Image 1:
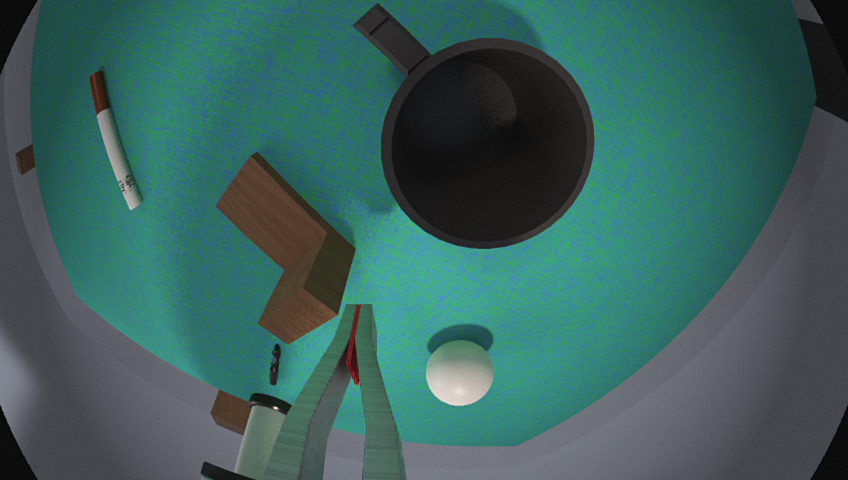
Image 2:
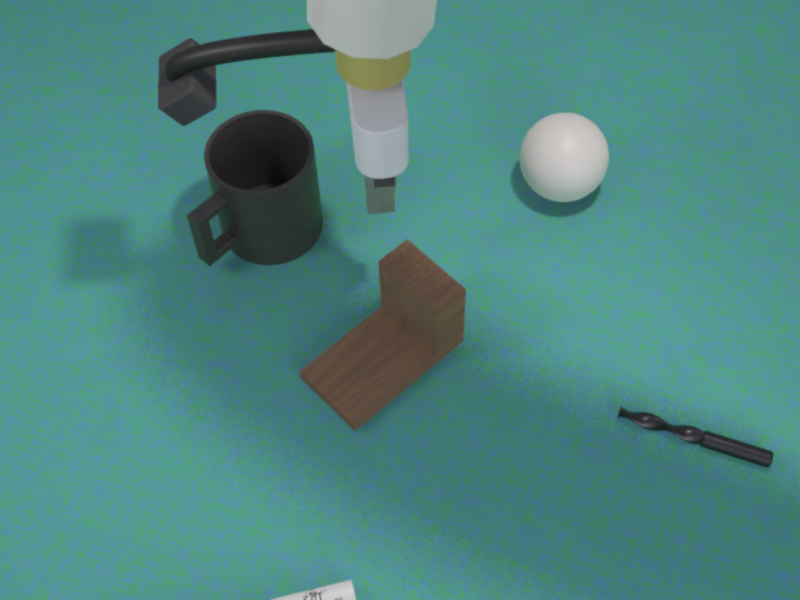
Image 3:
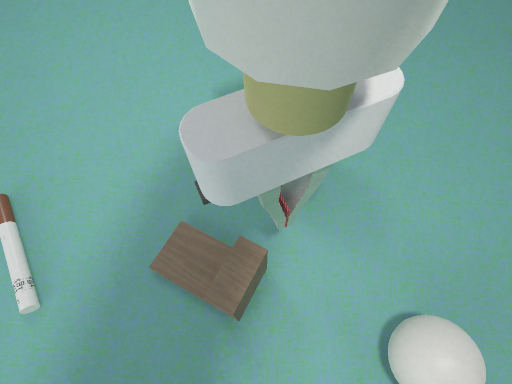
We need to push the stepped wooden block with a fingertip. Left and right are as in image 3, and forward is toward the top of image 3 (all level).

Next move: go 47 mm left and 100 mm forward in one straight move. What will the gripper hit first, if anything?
Nothing
